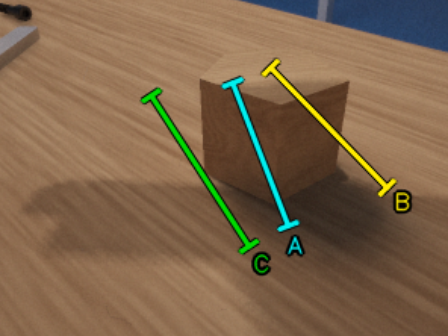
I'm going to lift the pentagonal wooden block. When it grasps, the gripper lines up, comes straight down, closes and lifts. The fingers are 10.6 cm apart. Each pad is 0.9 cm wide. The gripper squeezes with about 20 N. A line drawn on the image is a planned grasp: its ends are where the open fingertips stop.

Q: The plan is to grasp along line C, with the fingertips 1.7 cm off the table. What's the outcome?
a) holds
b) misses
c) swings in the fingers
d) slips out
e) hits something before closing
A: b
